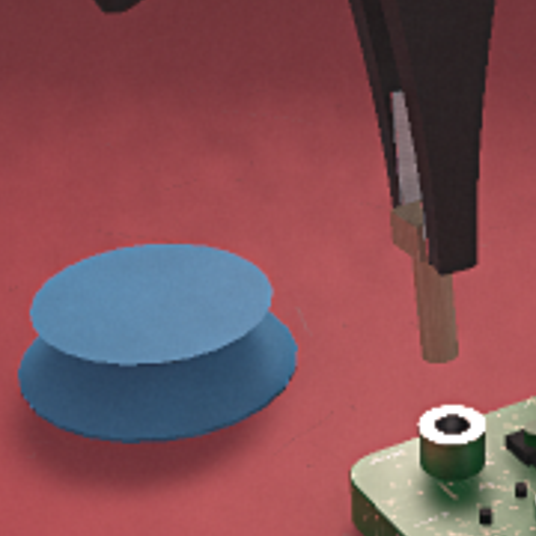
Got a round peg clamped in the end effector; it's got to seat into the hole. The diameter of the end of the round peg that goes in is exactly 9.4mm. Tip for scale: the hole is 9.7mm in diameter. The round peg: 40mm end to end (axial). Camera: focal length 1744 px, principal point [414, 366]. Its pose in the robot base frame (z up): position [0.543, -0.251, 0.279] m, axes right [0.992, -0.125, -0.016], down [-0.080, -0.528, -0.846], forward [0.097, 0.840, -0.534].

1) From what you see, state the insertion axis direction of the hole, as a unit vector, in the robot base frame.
[0.00, 0.00, -1.00]
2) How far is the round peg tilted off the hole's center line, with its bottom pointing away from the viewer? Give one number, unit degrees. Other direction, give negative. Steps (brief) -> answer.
If it were straight, the round peg would be seen about 58° from end-on
It's seen about 61° from end-on
Its back end leans 61 - 58 = 3° away from the viewer, so its bottom points toward the viewer
So: -3
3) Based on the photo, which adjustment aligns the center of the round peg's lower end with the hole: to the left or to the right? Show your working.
Bottom at [440, 354], hole at [452, 424]
Gap along the axis ≈ 21.9 mm
Pushed straight in, it lands at [440, 426]
Its miss has a component of 11.4 px to the left
Scale that way ≈ 3.88 px/mm
Offset = 11.4 / 3.88 = 2.9 mm
So: Right
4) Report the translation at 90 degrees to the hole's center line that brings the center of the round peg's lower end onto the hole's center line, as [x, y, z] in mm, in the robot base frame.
[3.0, 0.5, 0.0]
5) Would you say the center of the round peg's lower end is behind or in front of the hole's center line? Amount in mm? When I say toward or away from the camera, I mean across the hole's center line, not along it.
In front, 1.0 mm
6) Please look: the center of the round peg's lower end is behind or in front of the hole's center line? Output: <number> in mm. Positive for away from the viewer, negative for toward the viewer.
-1.0
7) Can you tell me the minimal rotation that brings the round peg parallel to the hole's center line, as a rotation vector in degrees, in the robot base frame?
[3, 4, 0]
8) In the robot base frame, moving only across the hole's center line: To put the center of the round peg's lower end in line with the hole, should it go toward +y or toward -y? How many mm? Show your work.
Move to the right ≈ 2.9 mm, along [0.99, -0.14, 0.00]
Move away from the viewer ≈ 1.0 mm, along [0.14, 0.99, 0.00]
y: 2.9 × -0.14 + 1.0 × 0.99 = 0.6 mm
So: +y, 0.6 mm
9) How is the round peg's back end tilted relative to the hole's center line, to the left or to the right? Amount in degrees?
Left, 4 degrees
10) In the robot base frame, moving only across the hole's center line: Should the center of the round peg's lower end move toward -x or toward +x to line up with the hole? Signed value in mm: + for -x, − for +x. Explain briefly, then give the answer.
Move to the right ≈ 2.9 mm, along [0.99, -0.14, 0.00]
Move away from the viewer ≈ 1.0 mm, along [0.14, 0.99, 0.00]
x: 2.9 × 0.99 + 1.0 × 0.14 = 3.0 mm
So: -3.0
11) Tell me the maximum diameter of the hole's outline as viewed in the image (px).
37 px
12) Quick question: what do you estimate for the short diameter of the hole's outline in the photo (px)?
21 px
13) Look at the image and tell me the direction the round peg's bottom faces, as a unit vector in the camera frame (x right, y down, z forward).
[0.09, 0.86, 0.50]
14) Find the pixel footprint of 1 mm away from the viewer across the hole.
2.2
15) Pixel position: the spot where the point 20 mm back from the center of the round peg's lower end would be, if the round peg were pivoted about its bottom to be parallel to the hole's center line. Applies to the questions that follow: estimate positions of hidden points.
[439, 285]
